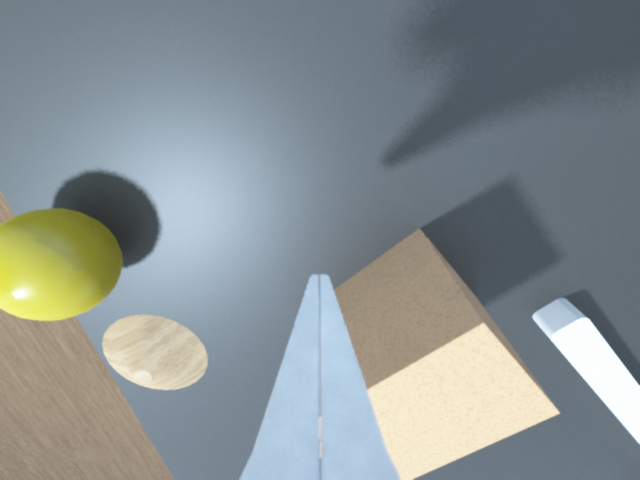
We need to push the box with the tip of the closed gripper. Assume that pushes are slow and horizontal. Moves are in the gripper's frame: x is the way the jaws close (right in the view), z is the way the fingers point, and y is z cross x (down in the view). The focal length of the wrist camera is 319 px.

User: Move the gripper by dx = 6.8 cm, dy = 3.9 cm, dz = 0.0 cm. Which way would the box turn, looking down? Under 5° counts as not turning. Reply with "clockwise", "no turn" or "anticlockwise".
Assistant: clockwise
